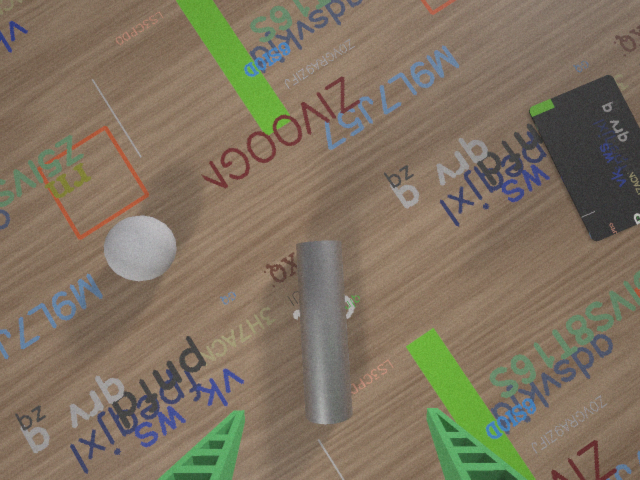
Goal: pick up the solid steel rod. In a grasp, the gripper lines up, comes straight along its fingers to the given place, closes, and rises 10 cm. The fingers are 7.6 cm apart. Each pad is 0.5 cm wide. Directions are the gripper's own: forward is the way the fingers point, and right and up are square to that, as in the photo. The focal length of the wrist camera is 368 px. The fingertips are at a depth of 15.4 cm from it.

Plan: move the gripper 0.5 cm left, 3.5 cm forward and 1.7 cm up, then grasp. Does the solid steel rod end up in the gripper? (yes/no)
no
